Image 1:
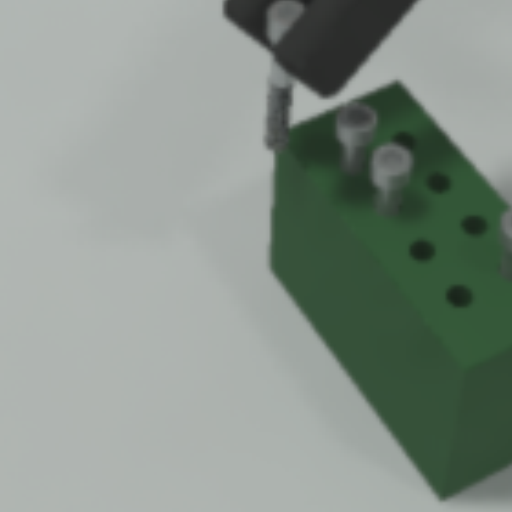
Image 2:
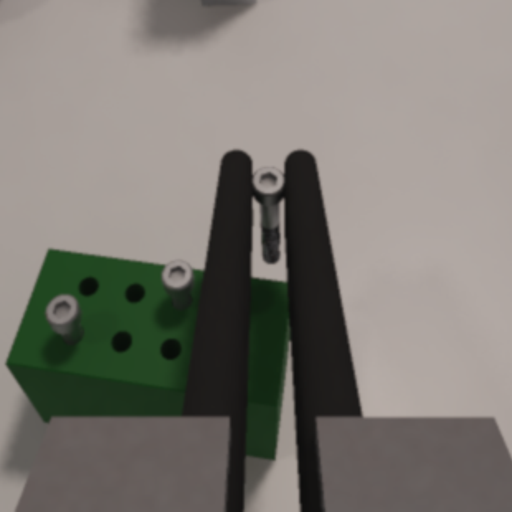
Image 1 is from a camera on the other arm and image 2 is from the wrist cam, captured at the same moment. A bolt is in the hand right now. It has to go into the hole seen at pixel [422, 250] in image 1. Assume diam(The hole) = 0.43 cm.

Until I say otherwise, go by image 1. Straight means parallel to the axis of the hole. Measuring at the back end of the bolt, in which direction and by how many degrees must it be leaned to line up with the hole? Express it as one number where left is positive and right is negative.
+2°
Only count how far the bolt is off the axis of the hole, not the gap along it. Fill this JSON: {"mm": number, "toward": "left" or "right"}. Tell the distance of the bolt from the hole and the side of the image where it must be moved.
{"mm": 24.7, "toward": "right"}
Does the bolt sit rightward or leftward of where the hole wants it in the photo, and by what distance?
Leftward, 24.7 mm
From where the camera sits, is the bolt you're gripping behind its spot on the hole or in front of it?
Behind
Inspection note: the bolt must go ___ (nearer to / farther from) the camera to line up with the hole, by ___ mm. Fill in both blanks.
Nearer to, 15.5 mm
